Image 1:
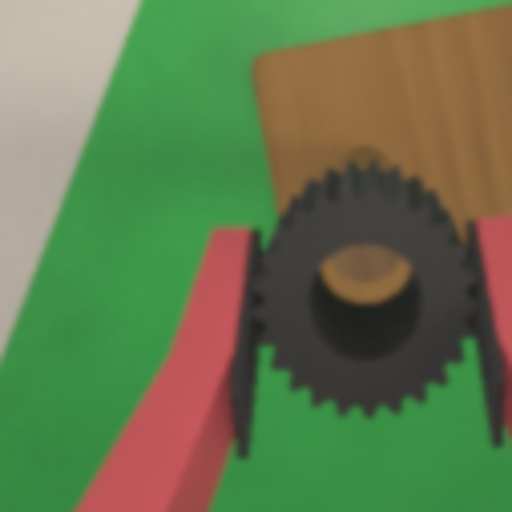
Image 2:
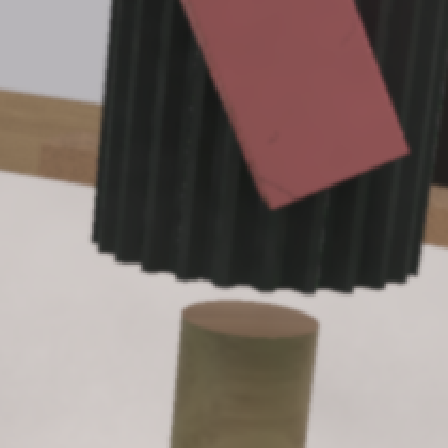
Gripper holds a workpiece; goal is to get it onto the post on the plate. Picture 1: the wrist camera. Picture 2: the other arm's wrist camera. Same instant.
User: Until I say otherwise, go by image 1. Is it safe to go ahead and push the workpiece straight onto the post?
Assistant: Yes. It's lined up and straight, so guide it straight on.
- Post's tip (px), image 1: (365, 243)
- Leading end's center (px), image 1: (365, 254)
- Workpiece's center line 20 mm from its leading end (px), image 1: (365, 296)
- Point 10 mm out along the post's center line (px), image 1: (365, 261)
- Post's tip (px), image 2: (250, 318)
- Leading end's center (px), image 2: (252, 251)
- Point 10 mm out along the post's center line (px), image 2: (262, 191)
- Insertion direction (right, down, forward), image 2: [-0.03, 0.96, 0.29]
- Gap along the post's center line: 5 mm
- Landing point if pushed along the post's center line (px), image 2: (246, 318)
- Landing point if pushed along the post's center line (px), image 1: (365, 245)
